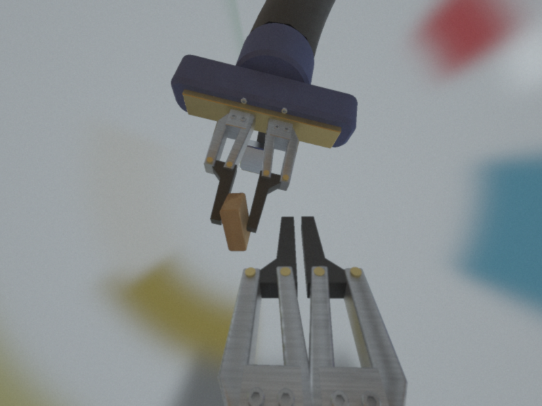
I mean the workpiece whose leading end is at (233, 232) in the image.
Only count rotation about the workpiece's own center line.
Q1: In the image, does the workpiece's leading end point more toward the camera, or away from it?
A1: toward
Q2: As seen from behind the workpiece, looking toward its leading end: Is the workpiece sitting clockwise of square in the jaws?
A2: yes
